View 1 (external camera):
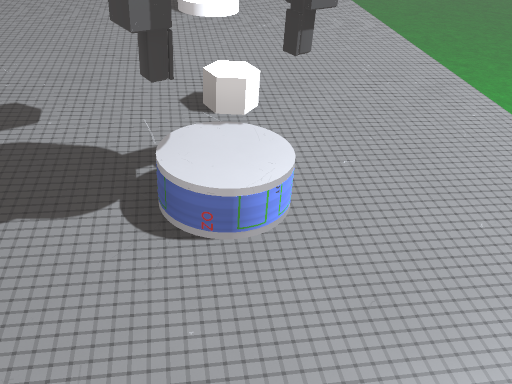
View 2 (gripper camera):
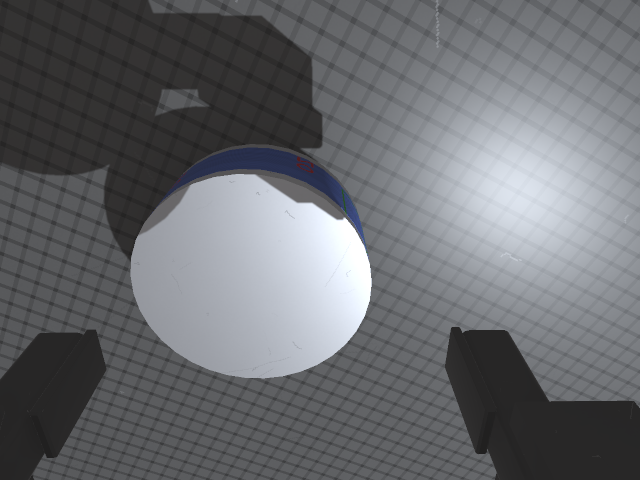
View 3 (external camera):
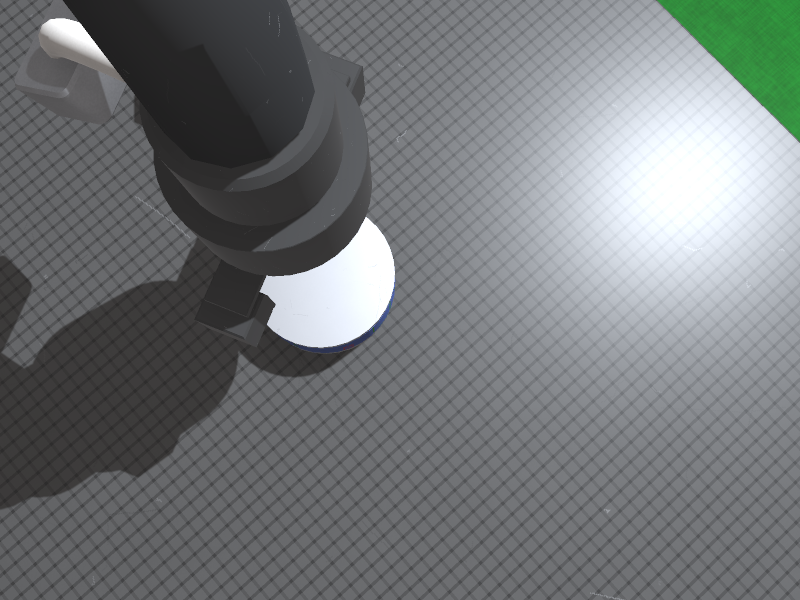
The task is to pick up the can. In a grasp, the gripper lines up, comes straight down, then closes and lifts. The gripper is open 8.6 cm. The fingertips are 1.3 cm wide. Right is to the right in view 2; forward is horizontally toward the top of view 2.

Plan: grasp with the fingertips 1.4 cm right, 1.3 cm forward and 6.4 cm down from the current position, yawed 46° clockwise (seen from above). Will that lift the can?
No.
